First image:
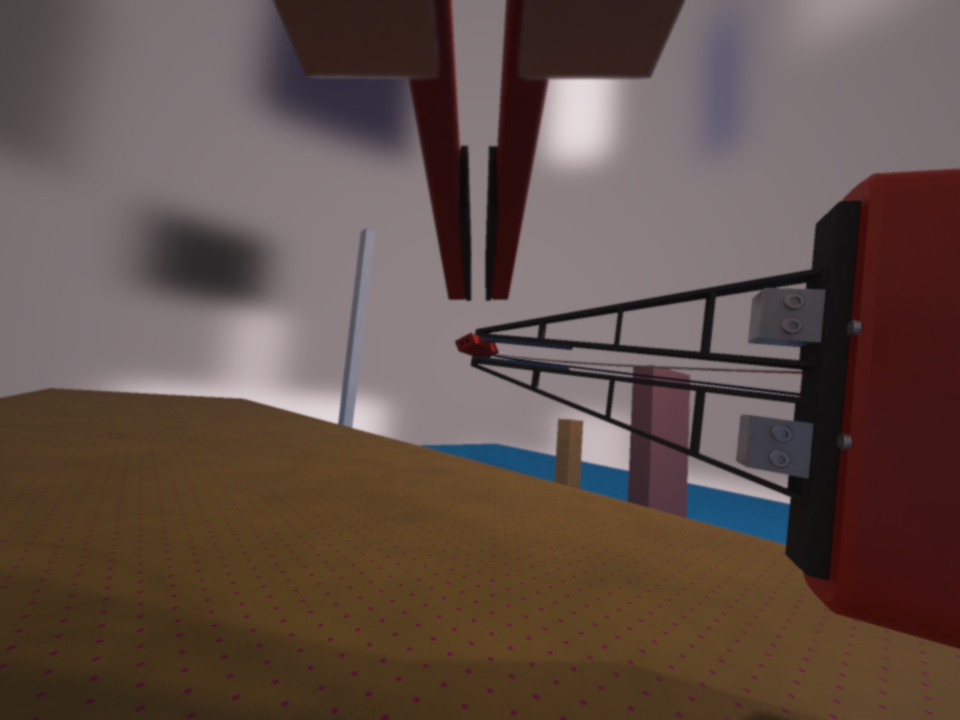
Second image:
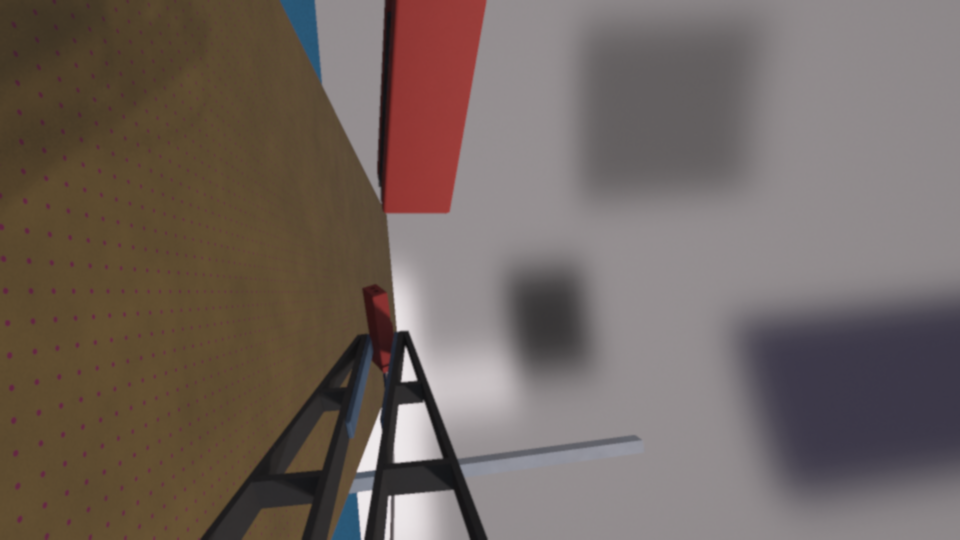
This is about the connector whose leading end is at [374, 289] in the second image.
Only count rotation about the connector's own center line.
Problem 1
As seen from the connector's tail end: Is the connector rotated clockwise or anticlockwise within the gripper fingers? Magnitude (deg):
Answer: Clockwise, 32°
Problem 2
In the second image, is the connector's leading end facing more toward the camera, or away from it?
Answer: Toward
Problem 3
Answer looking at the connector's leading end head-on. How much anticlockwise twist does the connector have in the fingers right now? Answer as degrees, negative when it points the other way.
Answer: +32
